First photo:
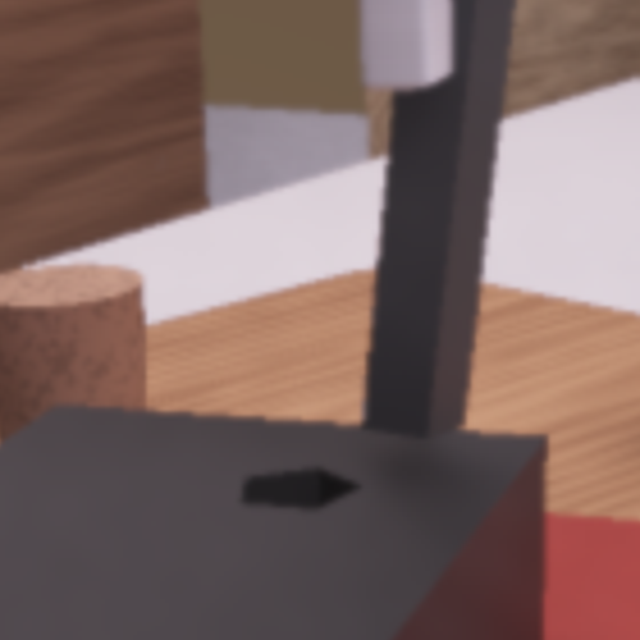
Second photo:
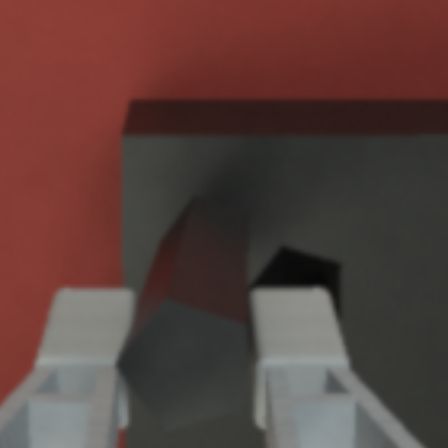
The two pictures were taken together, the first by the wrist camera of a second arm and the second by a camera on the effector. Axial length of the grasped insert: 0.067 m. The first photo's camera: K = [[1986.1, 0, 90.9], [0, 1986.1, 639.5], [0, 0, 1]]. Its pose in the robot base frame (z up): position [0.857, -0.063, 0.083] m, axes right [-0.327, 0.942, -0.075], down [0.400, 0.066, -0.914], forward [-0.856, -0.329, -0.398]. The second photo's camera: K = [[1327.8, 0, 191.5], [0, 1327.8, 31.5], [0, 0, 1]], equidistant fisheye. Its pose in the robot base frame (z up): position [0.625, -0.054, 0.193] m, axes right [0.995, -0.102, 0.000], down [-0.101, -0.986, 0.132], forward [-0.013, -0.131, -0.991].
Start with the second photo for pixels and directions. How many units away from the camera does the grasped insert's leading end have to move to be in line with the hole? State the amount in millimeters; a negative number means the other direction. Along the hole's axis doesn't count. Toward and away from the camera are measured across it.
11.9
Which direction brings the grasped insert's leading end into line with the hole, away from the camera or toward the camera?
Away
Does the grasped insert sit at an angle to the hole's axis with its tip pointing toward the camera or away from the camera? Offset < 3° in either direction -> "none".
Away
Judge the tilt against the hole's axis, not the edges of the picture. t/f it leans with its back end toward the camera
true
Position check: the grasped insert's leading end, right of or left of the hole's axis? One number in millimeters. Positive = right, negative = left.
-11.8
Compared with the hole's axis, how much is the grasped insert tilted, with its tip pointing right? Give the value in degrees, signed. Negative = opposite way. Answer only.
1.6
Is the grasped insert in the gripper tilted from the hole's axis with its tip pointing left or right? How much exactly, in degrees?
Right, 1.6°
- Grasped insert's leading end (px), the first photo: x=407, y=422
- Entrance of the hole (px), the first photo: x=296, y=488
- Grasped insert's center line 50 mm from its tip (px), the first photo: x=452, y=2
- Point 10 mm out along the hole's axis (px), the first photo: x=293, y=409
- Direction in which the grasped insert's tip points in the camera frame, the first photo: [-0.04, 0.91, 0.40]
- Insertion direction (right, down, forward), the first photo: [0.07, 0.91, 0.40]
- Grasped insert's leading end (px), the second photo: x=209, y=240
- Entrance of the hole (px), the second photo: x=297, y=293
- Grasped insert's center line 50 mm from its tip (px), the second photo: x=195, y=324
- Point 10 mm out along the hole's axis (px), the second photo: x=302, y=316
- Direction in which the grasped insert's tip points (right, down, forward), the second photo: [0.04, -0.03, 1.00]
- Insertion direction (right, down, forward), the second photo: [0.00, -0.13, 0.99]
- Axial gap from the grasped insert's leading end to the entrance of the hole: 4.9 mm
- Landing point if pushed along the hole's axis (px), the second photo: x=208, y=231
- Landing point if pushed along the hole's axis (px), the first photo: x=408, y=459
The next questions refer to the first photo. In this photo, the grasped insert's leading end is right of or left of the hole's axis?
Right
